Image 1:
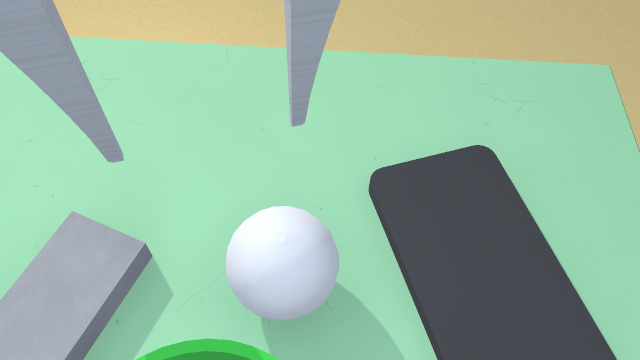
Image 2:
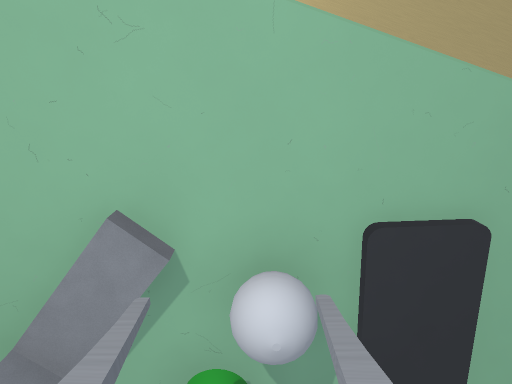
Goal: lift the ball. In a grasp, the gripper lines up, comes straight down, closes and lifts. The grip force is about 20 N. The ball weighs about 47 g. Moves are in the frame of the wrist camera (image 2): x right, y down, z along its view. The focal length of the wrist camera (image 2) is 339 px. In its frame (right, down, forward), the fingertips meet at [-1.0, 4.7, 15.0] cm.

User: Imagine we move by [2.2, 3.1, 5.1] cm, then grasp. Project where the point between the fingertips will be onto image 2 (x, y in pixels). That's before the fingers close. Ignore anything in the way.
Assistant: [275, 324]

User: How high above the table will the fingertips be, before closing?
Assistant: 3.3 cm

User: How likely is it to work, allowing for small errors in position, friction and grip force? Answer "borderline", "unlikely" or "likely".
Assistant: likely
